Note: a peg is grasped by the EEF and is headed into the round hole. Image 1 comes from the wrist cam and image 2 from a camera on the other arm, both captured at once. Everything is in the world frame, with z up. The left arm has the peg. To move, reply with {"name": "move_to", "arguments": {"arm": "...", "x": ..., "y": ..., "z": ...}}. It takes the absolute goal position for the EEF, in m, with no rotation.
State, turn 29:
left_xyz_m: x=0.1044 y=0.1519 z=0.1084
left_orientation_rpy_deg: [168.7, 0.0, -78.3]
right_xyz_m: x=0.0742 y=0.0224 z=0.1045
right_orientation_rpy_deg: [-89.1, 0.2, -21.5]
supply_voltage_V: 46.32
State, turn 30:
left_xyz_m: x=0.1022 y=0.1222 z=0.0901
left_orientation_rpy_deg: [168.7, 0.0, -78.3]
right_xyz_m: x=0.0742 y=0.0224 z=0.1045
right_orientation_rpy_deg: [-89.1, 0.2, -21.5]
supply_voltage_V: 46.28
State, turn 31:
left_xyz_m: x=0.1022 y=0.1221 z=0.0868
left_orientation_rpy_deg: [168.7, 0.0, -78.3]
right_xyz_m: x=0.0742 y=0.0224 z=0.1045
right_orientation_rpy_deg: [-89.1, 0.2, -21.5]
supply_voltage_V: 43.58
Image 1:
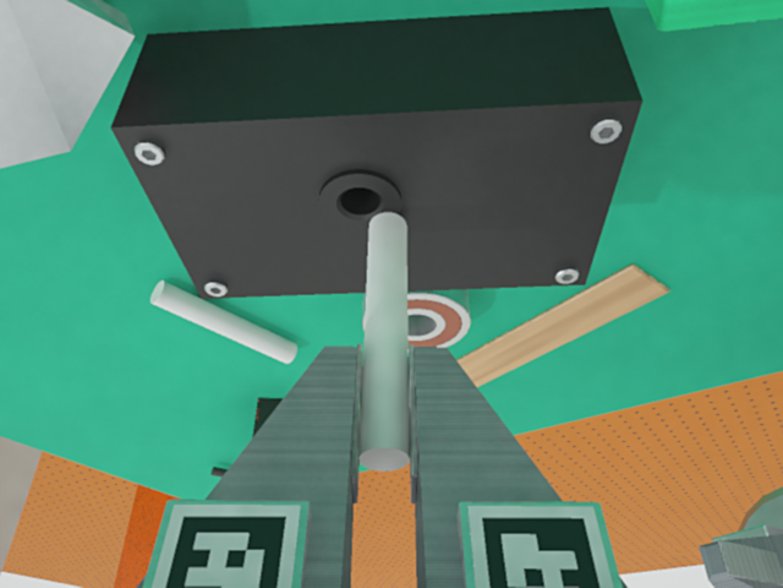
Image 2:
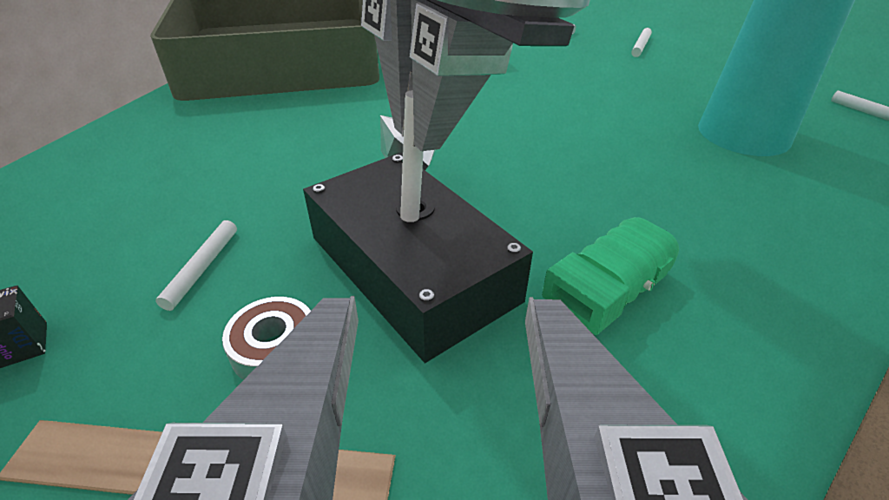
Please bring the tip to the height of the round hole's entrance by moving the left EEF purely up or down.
{"name": "move_to", "arguments": {"arm": "left", "x": 0.1022, "y": 0.1221, "z": 0.0862}}
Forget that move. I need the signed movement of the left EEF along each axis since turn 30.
x=0.0000 y=-0.0001 z=-0.0033
